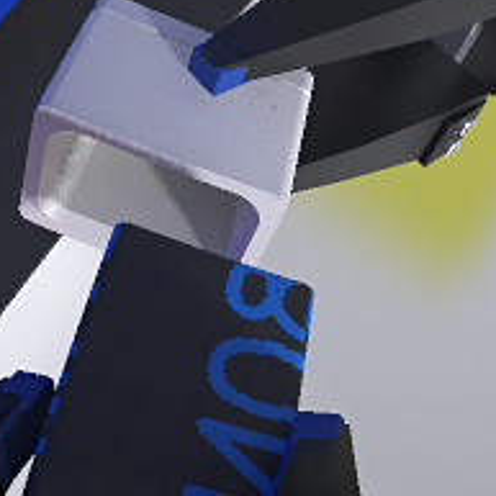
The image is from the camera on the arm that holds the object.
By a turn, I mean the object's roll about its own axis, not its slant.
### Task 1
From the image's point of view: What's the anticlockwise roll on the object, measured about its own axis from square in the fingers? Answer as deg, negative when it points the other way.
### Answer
-24
